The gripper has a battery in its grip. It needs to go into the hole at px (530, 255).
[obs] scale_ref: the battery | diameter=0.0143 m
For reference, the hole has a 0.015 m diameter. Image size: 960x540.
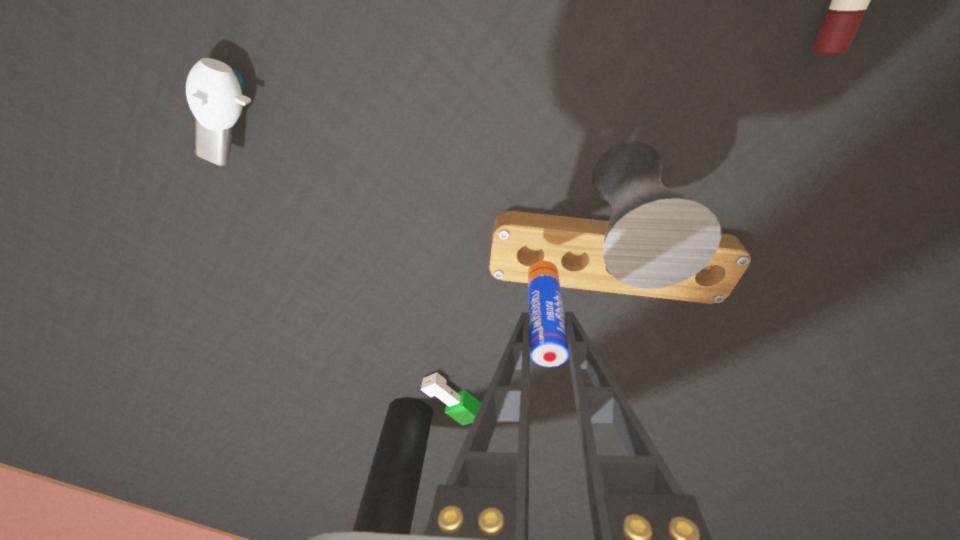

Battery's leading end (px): [542, 272]
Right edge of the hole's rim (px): [544, 255]
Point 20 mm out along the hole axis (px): [530, 279]
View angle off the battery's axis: 39 deg
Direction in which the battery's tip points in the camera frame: [0.07, -0.63, 0.77]
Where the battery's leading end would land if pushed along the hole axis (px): [541, 241]
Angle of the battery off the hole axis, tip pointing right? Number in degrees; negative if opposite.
-1
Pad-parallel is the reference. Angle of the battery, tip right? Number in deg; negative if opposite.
-1
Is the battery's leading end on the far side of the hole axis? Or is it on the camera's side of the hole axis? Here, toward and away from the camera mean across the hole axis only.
Camera's side
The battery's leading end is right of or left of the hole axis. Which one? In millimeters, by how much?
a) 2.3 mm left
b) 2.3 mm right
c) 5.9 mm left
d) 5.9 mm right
d
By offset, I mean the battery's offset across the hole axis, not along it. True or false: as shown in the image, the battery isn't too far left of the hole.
True
